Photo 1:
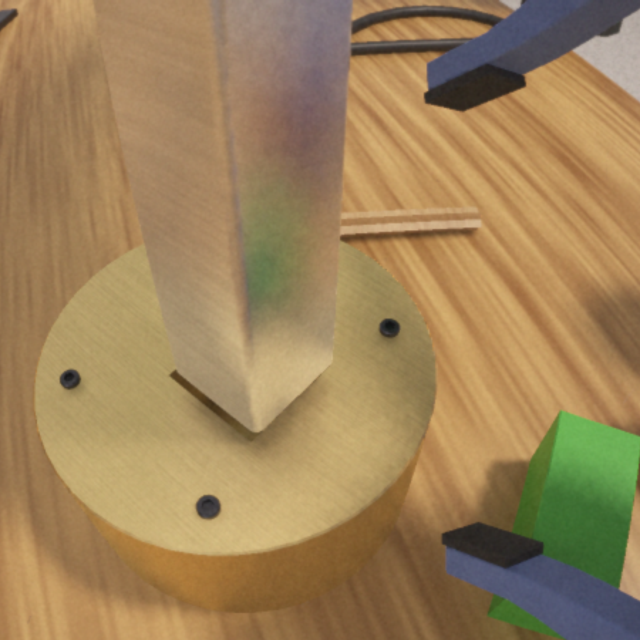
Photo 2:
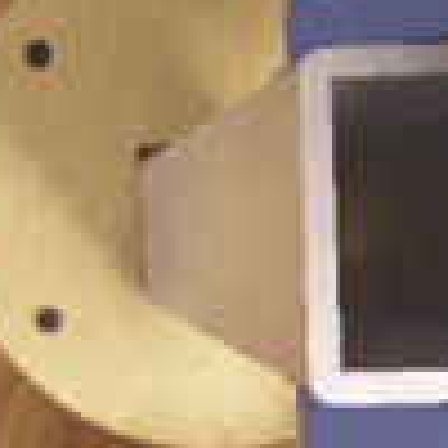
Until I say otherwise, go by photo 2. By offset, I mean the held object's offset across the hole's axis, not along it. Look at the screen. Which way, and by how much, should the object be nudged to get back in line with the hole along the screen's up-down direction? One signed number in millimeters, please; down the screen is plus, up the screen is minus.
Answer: -2.1 mm
